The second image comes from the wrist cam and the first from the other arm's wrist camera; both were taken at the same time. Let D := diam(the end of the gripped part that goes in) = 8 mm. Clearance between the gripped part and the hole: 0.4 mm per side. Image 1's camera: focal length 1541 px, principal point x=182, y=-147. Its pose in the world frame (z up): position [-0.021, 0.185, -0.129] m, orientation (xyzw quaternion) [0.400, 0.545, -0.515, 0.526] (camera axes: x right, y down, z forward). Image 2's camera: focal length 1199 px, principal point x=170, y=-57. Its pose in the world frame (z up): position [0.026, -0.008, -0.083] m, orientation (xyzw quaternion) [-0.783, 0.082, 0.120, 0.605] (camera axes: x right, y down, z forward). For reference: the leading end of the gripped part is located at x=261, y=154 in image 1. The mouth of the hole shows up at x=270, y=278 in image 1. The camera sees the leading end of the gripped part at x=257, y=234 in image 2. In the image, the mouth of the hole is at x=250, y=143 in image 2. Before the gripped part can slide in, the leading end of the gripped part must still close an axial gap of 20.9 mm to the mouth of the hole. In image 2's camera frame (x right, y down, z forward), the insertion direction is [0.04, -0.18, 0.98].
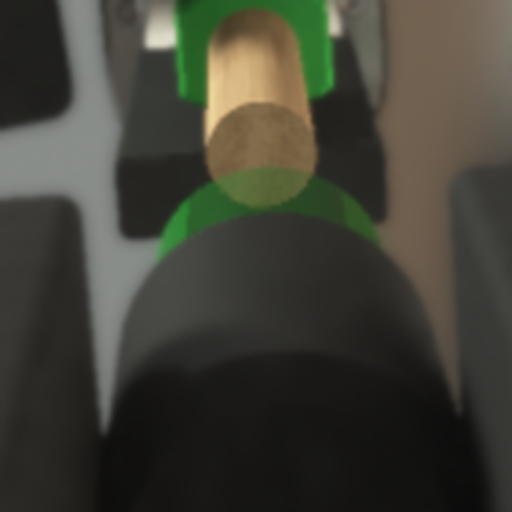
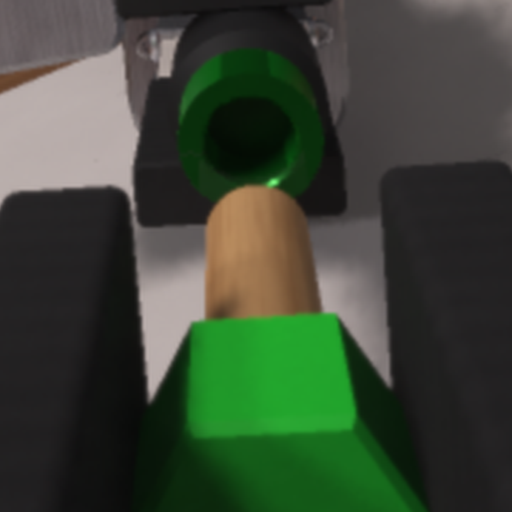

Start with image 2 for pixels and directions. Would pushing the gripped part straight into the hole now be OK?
Yes. It's lined up and straight, so slide it straight in.
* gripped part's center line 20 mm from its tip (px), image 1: x=255, y=72
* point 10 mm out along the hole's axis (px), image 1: x=265, y=212
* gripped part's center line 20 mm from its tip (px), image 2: x=267, y=368
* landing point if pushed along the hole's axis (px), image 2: x=250, y=143
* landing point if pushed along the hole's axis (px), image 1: x=270, y=278
